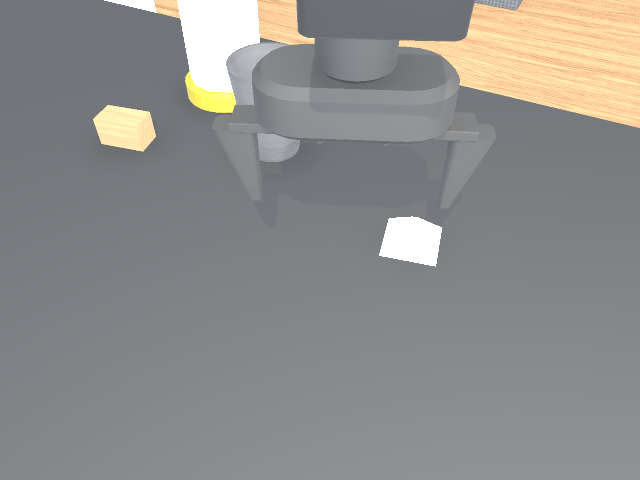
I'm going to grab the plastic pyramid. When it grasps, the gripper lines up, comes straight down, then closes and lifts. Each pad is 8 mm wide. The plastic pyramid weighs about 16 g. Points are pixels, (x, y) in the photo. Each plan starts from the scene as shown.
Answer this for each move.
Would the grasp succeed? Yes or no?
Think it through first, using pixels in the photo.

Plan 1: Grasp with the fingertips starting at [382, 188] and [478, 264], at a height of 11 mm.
Way in: clear.
The fingers overlap it by 6 mm from their tips.
They meet a corner or a slope.
That's too steep for friction to hold.
Answer: No

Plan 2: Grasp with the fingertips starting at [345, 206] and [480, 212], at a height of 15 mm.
Way in: clear.
Between the pads: nothing. They close 6 mm to the side of it.
Answer: No
